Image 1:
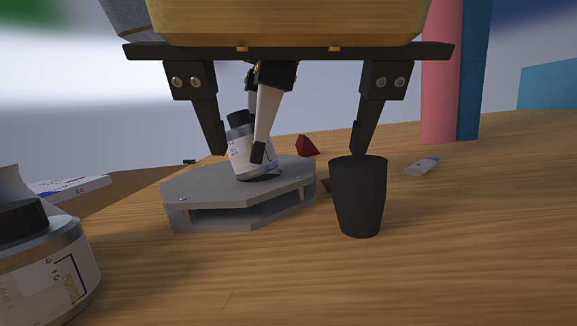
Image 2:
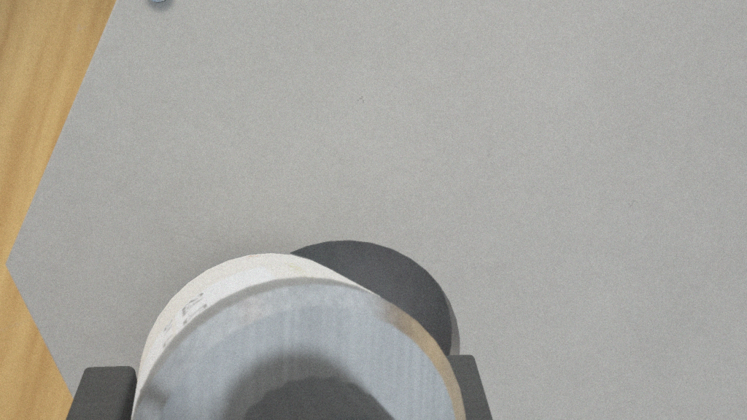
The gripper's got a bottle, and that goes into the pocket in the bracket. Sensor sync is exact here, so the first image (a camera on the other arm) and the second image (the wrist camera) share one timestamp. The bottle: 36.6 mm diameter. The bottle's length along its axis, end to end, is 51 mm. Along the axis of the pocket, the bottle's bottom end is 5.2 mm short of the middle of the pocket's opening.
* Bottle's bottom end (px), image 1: [259, 172]
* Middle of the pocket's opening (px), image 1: [259, 174]
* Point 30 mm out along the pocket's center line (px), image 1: [254, 141]
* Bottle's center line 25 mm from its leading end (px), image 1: [248, 144]
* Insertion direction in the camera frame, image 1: [0.11, 0.97, 0.23]
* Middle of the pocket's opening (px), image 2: [342, 357]
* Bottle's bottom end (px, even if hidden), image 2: [262, 364]
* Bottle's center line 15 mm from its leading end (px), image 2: [276, 392]
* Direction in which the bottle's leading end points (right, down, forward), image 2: [-0.29, -0.04, 0.96]
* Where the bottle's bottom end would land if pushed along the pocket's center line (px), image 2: [262, 350]
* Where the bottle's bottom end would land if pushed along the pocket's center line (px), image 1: [260, 178]
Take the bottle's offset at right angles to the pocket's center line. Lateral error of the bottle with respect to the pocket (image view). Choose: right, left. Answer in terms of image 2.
Left
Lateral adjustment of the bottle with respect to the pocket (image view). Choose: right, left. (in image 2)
Right
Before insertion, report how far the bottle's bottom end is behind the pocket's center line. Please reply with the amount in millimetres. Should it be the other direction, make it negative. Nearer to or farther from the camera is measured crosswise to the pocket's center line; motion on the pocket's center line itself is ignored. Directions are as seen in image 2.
-2.9
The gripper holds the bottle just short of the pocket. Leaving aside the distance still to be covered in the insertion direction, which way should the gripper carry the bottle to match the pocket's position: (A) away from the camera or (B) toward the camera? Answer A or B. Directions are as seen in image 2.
A
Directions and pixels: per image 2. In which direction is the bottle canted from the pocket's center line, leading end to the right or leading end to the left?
Left
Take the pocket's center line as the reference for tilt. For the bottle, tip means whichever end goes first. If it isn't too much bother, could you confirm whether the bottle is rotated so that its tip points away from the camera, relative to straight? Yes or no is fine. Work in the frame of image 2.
Yes
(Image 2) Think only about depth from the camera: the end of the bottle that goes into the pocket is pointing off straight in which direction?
Away from the camera
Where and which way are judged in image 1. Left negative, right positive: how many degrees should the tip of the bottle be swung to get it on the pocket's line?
-11°
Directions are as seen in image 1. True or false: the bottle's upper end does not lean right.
true
